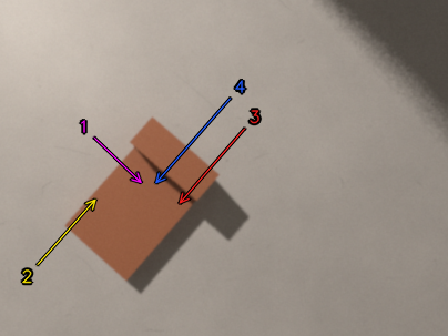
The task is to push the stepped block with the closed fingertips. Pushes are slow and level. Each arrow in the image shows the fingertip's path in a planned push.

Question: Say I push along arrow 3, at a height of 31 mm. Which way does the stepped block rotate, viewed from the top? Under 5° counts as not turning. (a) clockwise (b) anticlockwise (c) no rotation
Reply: a
